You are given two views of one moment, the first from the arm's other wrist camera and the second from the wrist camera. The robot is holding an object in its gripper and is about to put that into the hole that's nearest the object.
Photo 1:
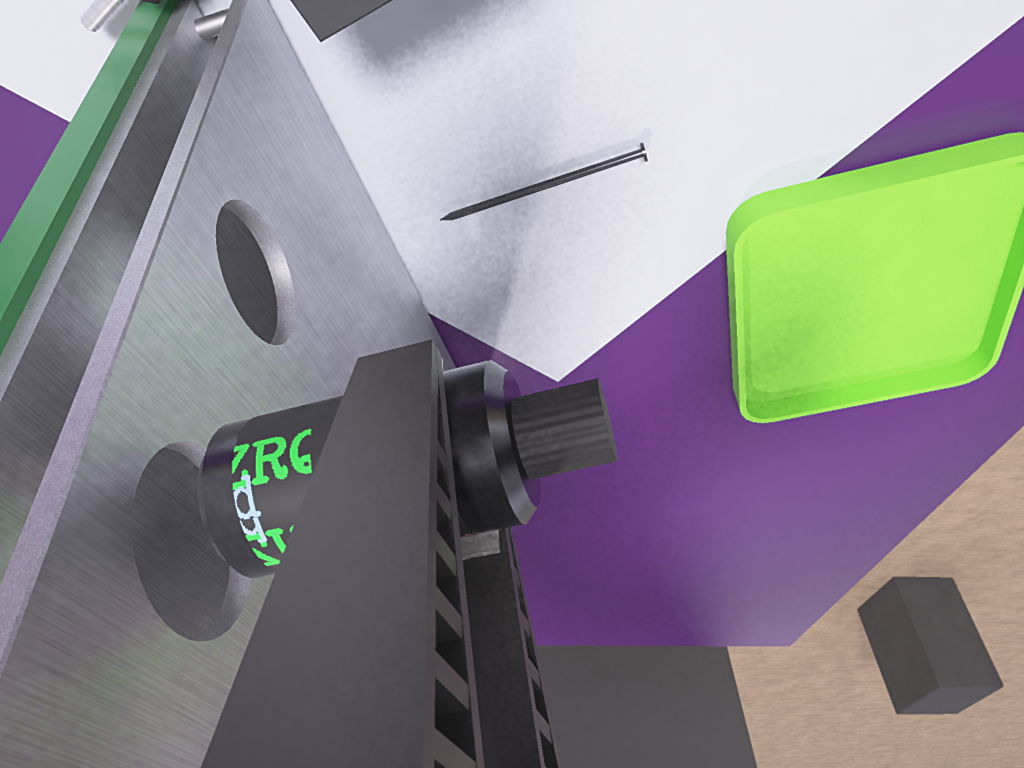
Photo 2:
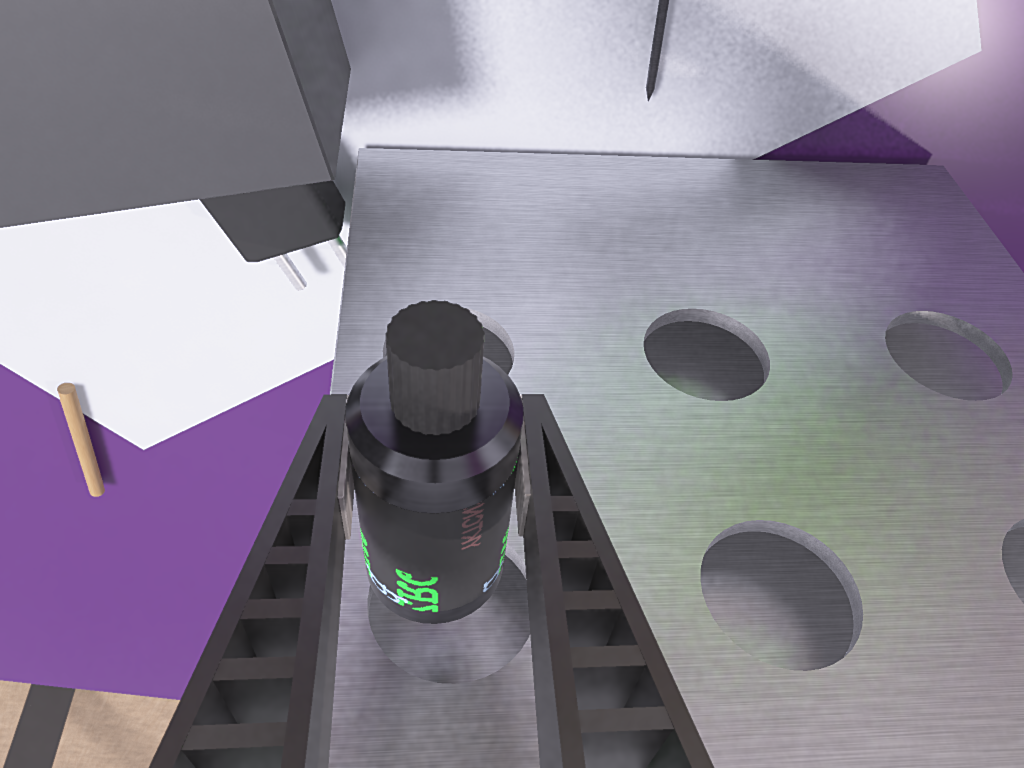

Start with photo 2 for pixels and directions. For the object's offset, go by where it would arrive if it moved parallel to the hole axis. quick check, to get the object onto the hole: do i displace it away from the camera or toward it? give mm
toward the camera, 2.8 mm
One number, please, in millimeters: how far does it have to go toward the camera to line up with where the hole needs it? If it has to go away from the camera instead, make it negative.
+2.8 mm
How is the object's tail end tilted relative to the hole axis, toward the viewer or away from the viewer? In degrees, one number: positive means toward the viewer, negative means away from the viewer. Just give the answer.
0
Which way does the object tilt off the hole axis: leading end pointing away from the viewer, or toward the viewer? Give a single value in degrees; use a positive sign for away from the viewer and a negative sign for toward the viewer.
0
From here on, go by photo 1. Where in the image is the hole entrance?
(199, 538)
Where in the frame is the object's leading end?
(236, 501)
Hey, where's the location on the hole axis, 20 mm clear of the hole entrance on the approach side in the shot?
(321, 512)
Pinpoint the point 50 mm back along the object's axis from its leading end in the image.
(563, 429)
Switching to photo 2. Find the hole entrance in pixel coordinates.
(452, 598)
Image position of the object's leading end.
(435, 564)
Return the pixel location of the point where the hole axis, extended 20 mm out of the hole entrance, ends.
(455, 541)
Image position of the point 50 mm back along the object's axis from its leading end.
(435, 368)
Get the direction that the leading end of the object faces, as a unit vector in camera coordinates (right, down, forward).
[-0.07, 0.66, 0.75]
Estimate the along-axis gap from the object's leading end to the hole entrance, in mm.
7.5 mm
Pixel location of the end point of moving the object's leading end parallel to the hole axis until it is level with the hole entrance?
(435, 584)
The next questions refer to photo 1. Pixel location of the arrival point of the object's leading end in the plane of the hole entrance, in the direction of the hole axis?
(191, 511)
